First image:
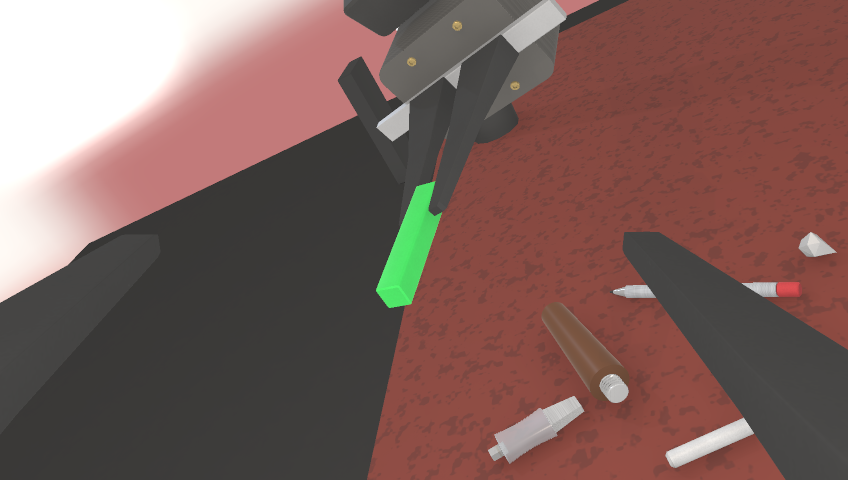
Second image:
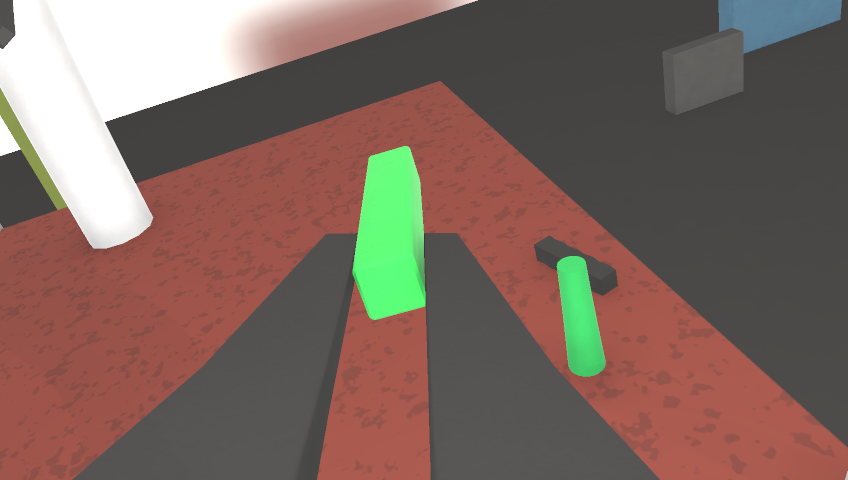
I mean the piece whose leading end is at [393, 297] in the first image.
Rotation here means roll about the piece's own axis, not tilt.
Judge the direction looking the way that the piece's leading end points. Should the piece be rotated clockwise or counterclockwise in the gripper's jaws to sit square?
clockwise
